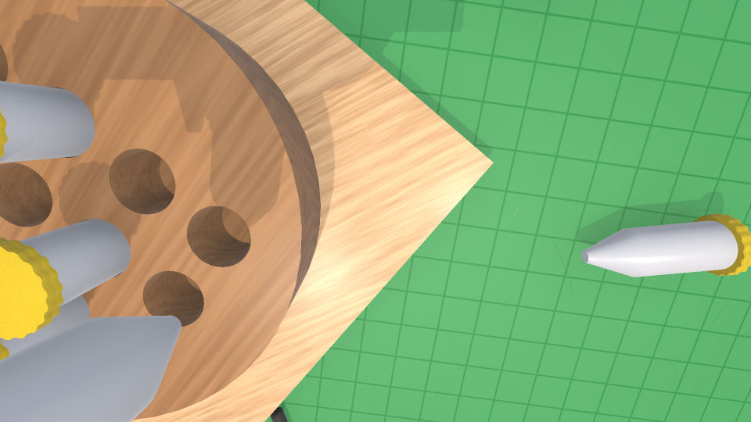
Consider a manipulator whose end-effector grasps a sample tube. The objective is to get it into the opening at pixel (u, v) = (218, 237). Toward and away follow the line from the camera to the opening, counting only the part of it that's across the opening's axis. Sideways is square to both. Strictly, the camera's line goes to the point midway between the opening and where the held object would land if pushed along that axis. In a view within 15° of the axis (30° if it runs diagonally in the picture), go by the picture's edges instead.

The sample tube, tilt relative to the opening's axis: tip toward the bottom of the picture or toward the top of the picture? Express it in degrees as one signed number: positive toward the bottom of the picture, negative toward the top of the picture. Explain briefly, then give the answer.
Tip at (171, 325)
30 mm back along its center line: (92, 380)
If it were straight, that would be at (99, 392)
The difference has a component of 14.7 px toward the top of the picture
At about 4.14 px/mm, that's 14.7 / 4.14 = 3.6 mm
Its back end leans asin(3.6 / 30) = 7° that way, so its tip points toward the bottom of the picture
=> 7
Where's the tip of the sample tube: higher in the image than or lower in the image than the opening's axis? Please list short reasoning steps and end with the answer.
Tip at (171, 325), opening at (218, 237)
Gap along the axis ≈ 44.8 mm
Pushed straight in, it lands at (229, 271)
Its miss has a component of 33.4 px toward the bottom of the picture
Scale that way ≈ 2.25 px/mm
Offset = 33.4 / 2.25 = 14.8 mm
=> Lower
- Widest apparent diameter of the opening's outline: 66 px
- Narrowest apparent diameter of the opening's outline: 58 px
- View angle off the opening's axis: 31 deg
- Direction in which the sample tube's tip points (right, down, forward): [0.06, -0.12, 0.99]
